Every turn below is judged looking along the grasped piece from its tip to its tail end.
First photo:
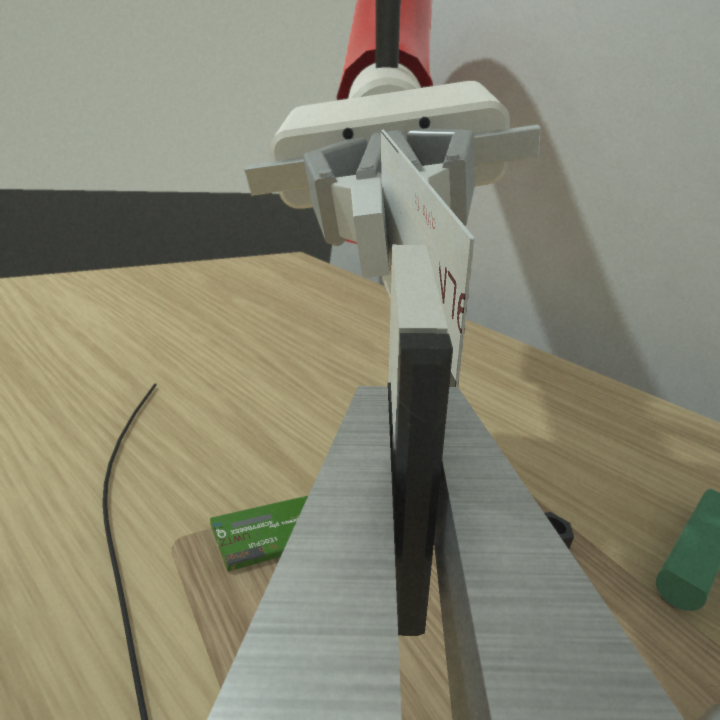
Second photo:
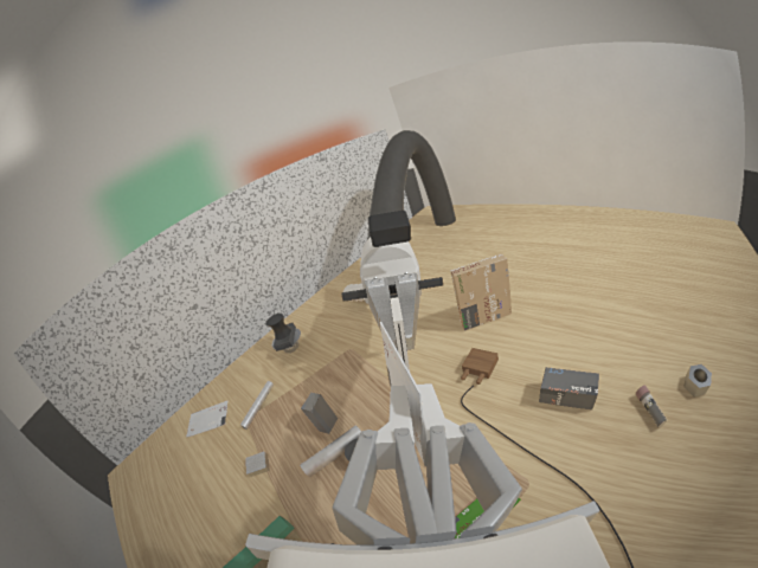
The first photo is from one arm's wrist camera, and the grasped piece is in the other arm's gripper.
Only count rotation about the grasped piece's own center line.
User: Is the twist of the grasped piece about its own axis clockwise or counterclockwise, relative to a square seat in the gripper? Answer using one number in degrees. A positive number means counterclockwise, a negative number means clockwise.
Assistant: -6
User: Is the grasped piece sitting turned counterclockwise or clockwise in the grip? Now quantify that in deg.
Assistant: Clockwise, 6°
